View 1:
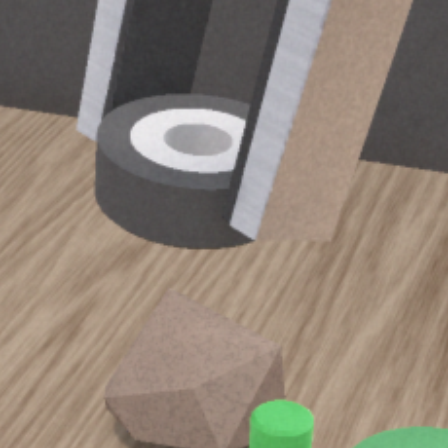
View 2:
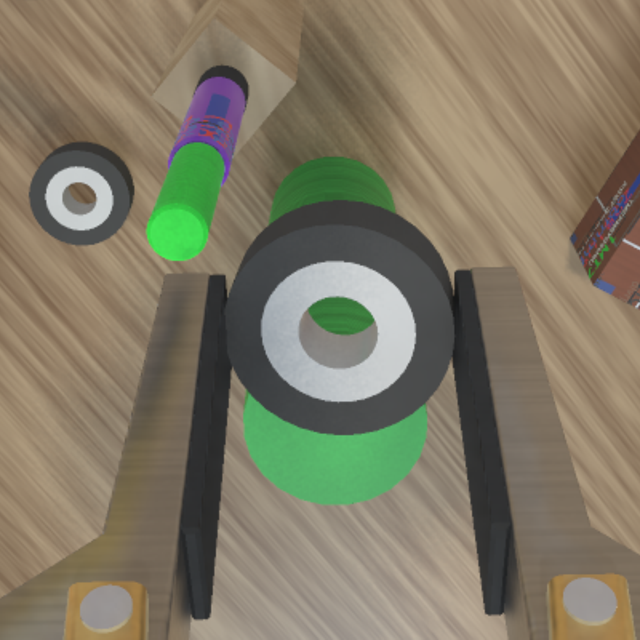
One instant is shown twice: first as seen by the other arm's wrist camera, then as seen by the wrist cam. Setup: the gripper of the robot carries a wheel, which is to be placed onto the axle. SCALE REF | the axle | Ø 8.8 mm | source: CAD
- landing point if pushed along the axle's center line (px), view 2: (341, 236)
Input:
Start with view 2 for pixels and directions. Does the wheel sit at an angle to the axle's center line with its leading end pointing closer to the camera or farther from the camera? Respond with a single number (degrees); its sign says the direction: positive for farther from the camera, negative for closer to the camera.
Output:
-1
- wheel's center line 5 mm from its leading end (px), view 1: (195, 168)
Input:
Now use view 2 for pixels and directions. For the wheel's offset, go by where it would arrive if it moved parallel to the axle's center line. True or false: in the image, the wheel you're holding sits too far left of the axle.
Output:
False
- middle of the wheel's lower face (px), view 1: (192, 201)
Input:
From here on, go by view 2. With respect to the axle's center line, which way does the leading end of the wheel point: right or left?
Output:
right
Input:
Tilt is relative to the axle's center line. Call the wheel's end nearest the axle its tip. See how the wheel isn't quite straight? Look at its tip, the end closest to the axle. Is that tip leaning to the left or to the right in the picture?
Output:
Right
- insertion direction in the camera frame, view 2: [0.01, -0.31, 0.95]
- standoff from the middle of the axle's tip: 22.4 mm
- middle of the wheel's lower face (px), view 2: (343, 300)
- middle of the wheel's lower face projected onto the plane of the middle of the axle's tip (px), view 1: (189, 341)
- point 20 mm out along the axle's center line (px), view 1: (292, 285)
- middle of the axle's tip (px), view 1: (282, 415)
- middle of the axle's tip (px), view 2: (176, 234)
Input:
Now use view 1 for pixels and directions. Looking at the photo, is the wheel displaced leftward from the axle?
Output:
Yes
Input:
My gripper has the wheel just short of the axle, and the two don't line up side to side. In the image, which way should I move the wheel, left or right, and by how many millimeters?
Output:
Right, 14.0 mm
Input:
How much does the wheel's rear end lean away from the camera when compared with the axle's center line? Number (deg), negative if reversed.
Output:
-3
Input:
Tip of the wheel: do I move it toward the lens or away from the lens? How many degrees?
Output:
Toward the lens, 3°
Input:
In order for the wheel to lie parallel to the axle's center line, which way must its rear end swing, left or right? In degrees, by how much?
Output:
left, 3 degrees
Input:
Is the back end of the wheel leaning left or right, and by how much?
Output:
Right, 3°
